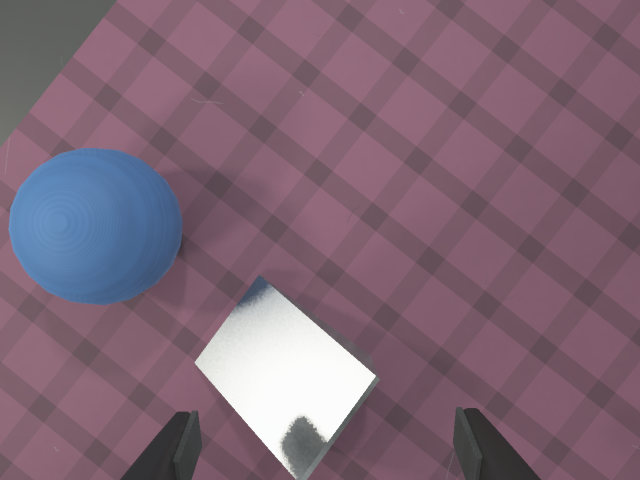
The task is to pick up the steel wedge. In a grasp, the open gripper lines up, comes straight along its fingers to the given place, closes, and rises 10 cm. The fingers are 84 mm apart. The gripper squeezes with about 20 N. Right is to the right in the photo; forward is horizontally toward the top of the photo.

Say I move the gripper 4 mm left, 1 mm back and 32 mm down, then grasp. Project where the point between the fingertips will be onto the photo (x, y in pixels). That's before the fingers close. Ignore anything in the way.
(315, 398)

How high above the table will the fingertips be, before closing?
24 mm

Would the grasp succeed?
No

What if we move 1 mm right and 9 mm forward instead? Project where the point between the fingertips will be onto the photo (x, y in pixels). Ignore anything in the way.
(329, 399)

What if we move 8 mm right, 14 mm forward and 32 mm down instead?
(347, 361)

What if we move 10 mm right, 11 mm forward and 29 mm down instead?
(350, 370)

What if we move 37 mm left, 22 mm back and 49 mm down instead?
(240, 433)

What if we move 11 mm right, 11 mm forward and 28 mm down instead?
(354, 370)

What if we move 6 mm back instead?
(326, 445)

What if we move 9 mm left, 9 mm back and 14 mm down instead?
(302, 435)

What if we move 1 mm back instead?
(326, 430)
